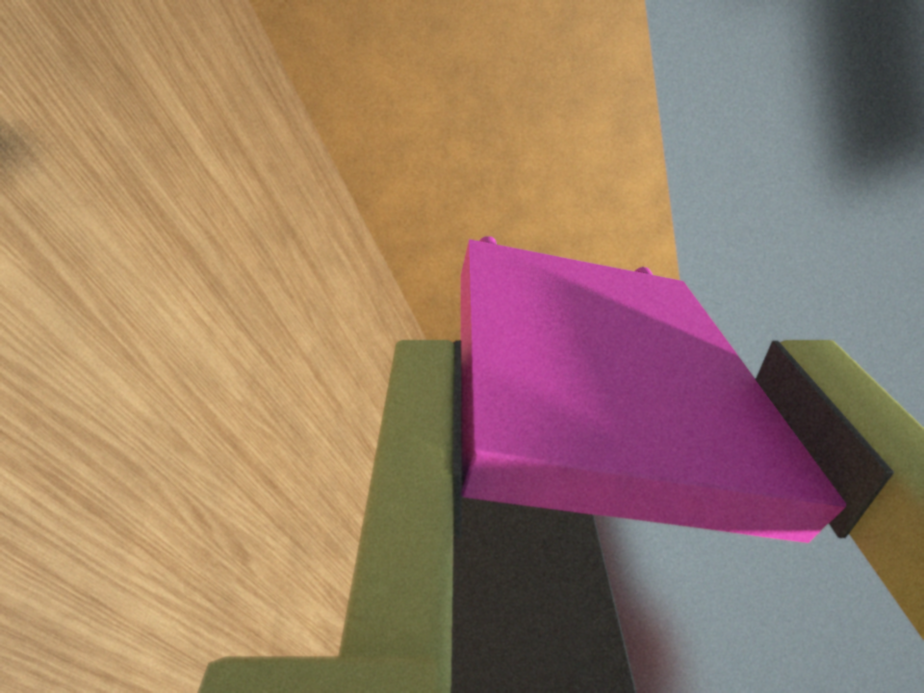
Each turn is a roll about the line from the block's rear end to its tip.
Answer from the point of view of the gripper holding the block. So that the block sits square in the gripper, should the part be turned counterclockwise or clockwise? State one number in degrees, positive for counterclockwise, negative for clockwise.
12

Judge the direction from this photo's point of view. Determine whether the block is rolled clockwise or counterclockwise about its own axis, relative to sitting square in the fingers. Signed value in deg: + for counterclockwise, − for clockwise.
-12

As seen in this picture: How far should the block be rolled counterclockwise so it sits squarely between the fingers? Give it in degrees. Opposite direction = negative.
12

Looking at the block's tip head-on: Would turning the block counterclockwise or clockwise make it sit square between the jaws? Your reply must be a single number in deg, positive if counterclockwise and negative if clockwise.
-12
